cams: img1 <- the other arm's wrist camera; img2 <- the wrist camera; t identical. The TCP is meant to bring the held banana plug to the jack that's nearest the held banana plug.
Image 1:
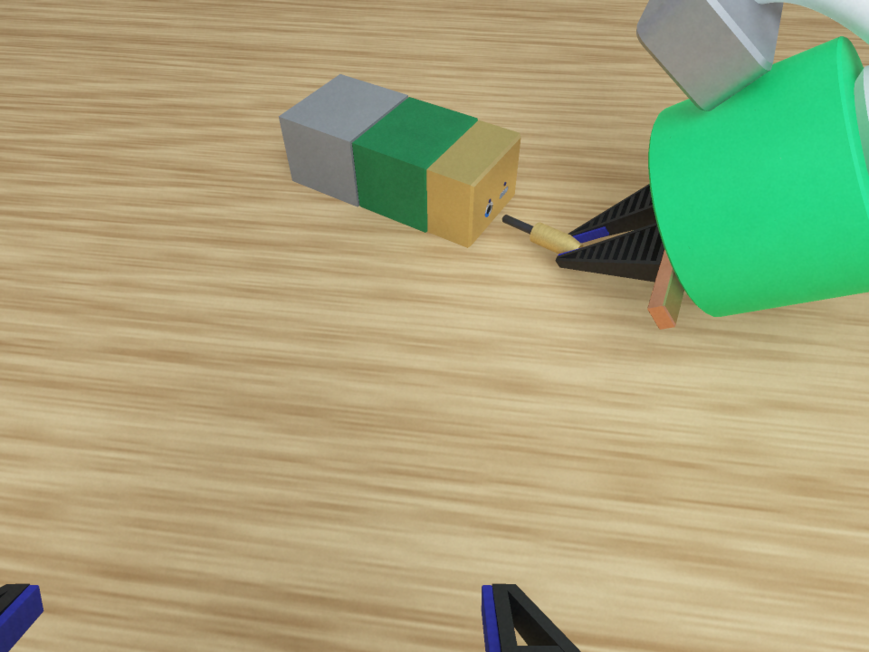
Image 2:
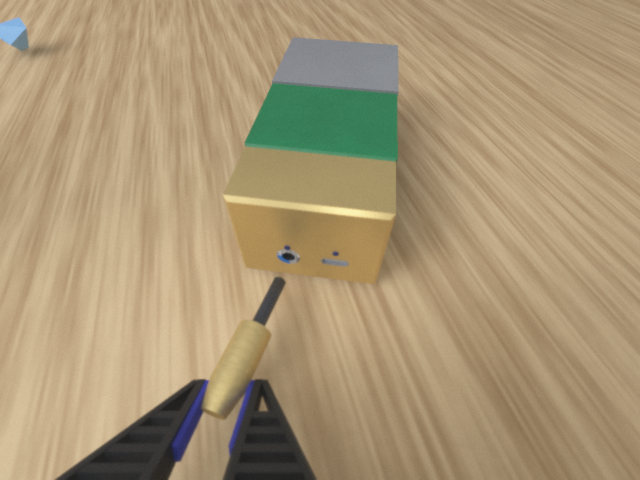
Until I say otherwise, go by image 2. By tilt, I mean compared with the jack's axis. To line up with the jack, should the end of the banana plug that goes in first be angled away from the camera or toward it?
toward
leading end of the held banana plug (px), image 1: (503, 218)
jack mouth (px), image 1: (488, 209)
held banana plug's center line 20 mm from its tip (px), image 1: (539, 233)
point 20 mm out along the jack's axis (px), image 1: (527, 223)
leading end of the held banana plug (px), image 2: (280, 279)
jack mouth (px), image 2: (288, 256)
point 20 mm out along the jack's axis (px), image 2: (274, 312)
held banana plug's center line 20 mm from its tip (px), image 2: (252, 335)
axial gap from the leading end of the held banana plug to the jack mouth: 8.4 mm
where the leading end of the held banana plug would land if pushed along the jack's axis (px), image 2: (286, 257)
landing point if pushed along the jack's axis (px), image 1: (487, 212)

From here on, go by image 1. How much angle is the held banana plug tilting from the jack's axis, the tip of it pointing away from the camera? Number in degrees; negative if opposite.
10.6

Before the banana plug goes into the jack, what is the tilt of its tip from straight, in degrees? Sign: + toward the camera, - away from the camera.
-10.6°

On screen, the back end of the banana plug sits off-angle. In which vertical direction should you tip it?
Up

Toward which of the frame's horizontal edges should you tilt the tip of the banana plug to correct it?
Toward the bottom edge
